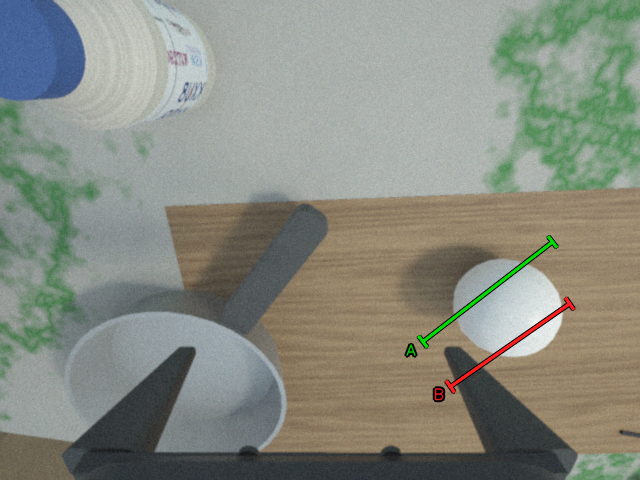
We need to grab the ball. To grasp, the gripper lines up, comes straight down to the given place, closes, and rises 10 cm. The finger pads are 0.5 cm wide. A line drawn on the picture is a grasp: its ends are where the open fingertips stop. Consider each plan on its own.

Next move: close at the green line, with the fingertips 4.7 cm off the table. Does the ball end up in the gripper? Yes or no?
No

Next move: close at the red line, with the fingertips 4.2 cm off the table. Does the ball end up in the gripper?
No
